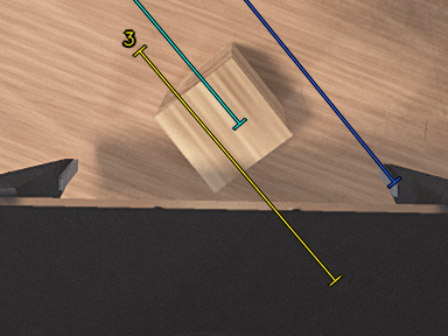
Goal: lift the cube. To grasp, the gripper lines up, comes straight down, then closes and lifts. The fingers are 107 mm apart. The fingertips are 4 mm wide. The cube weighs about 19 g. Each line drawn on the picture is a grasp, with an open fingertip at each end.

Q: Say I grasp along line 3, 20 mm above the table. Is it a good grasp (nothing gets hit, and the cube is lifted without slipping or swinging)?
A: Yes
